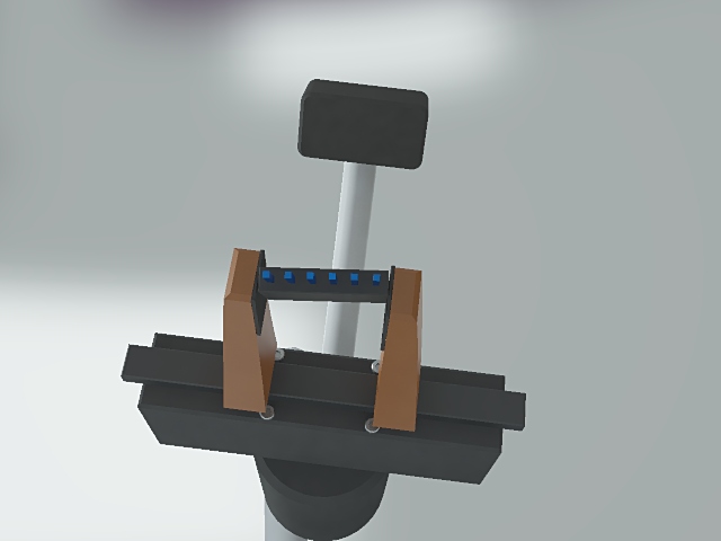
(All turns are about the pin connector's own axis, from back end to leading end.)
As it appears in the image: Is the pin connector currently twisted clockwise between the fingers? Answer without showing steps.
No

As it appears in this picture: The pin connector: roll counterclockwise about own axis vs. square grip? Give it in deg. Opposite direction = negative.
5
